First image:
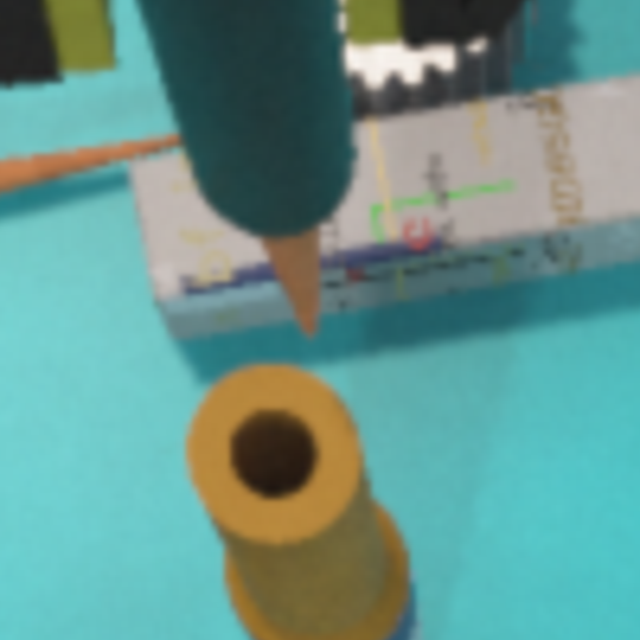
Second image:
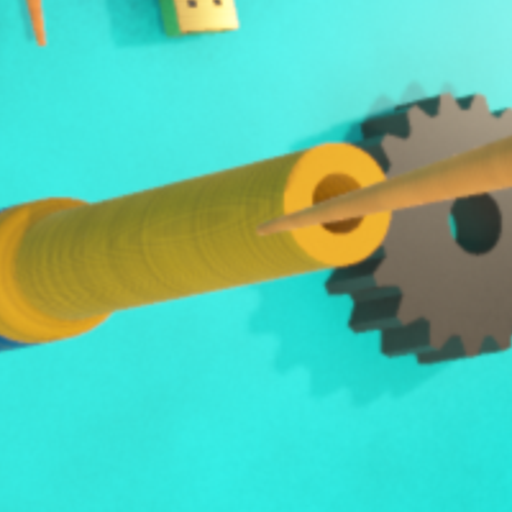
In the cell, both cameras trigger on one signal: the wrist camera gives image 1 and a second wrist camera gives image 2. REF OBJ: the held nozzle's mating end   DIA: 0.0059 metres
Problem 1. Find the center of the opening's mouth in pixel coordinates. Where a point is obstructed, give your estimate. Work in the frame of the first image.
(273, 453)

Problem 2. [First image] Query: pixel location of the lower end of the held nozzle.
(310, 327)

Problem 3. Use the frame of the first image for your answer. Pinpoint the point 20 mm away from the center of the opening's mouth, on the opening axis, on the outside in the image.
(250, 389)

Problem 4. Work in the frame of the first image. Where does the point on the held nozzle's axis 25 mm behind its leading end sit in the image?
(292, 242)

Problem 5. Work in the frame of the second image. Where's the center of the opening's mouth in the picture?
(339, 203)

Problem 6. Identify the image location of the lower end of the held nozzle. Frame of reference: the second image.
(261, 229)

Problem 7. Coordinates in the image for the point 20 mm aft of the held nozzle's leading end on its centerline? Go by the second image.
(405, 190)

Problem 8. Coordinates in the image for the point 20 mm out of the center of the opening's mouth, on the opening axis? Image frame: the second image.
(475, 172)

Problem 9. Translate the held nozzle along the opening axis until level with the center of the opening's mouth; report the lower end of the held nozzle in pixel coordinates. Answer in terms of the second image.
(260, 229)

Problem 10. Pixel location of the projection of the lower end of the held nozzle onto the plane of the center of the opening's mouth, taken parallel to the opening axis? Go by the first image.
(310, 328)

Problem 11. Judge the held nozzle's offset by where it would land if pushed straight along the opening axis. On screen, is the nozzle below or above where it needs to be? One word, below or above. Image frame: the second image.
below

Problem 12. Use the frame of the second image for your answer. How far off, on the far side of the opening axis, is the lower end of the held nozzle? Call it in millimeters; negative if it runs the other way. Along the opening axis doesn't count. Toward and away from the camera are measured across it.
-9.8
